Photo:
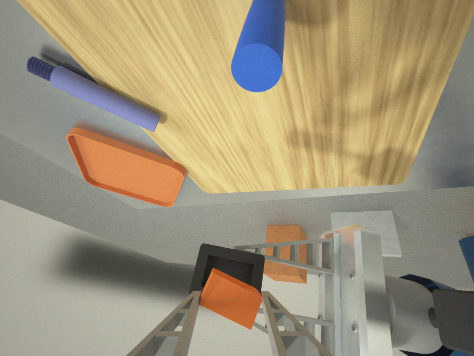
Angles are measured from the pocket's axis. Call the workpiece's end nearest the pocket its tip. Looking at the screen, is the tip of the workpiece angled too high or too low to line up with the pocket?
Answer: Too high

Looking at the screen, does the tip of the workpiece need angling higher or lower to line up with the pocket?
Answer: Lower

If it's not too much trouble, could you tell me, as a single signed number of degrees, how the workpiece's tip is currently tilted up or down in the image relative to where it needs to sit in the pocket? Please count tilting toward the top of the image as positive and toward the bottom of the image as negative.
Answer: +9.8°

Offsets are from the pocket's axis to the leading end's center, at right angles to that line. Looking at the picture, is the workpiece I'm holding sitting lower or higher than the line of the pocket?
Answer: lower

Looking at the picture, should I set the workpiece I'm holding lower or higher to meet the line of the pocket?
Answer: higher

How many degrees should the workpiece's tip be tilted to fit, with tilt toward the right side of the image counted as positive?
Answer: 2.7°

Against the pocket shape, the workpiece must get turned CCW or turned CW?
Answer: CCW

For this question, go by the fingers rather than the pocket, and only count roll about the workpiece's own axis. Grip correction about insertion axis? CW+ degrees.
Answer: -24.2°
